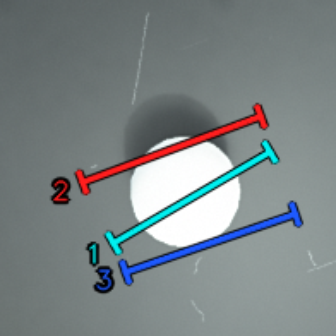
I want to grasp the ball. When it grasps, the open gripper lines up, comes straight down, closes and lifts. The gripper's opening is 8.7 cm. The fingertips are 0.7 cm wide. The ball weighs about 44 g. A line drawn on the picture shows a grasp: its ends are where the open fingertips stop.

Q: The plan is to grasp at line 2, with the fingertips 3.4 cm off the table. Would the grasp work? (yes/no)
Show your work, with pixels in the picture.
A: Open fingertips: (82, 182) and (260, 116)
Way in: clear.
The fingers overlap it by 0.9 cm from their tips.
They only catch its edge, so the first finger pushes it aside.
Answer: no
